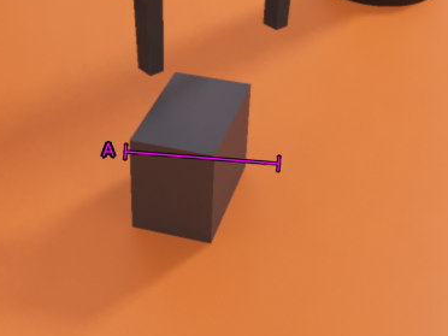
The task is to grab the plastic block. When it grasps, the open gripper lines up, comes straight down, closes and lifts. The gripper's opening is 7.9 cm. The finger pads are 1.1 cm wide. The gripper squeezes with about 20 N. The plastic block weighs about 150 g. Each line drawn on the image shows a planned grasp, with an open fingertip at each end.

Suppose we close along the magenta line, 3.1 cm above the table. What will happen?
It's held firmly, and lifts cleanly.
